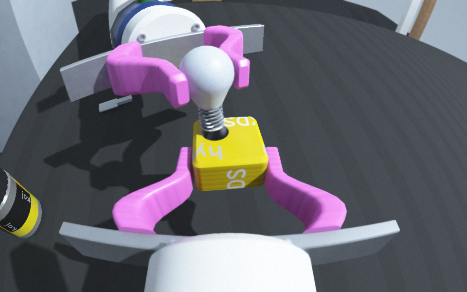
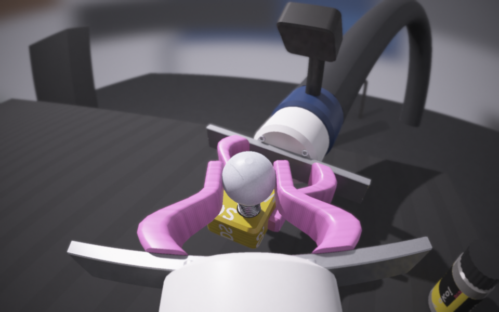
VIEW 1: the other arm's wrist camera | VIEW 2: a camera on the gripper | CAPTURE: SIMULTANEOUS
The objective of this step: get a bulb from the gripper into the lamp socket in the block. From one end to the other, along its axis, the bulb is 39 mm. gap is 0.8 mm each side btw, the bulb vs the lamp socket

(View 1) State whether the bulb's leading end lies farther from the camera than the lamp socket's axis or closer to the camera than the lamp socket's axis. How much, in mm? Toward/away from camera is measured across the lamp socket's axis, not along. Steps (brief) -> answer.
View 1: leading end at (212, 125), lamp socket at (215, 131)
View 2: leading end at (249, 208), lamp socket at (248, 208)
Let g be the gap along the axis, d the offset away from view 1's camera, and s the offset to the right in view 1
s ≈ -1.1 mm
In view 1 it looks 3.0 mm out along the axis: 0.79 g + 0.61 d = 3.0
In view 2 it looks 0.0 mm out along the axis: 0.62 g - 0.7 d + 0.35 s = 0.0
Solving: g = 2.5 mm, d = 1.7 mm
=> 1.7 mm farther
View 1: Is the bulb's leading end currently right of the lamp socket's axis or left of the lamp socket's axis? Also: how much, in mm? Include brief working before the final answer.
Leading end at (212, 125), lamp socket at (215, 131)
Gap along the axis ≈ 2.5 mm
Pushed straight in, it lands at (212, 129)
Its miss has a component of 2.2 px left
Scale that way ≈ 2.02 px/mm
Offset = 2.2 / 2.02 = 1.1 mm
=> 1.1 mm left
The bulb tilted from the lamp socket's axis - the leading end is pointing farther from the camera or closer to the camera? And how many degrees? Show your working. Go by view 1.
Leading end at (212, 125)
30 mm back along its center line: (205, 66)
If it were straight, that would be at (209, 68)
The difference has a component of 3.2 px farther from the camera
At about 0.84 px/mm, that's 3.2 / 0.84 = 3.8 mm
Its tail end leans asin(3.8 / 30) = 7° that way, so its leading end points closer to the camera
=> 7° closer
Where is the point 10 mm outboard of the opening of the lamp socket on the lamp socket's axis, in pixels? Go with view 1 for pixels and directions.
(214, 114)
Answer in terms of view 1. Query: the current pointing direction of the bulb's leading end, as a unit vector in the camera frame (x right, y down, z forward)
[0.06, 0.82, 0.57]
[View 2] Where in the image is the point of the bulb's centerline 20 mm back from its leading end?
(248, 186)
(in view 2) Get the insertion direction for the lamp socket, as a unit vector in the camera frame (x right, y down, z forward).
[0.01, 0.77, 0.63]
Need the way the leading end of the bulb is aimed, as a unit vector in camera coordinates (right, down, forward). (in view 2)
[0.00, 0.68, 0.74]
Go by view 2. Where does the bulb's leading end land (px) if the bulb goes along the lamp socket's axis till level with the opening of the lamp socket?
(249, 211)
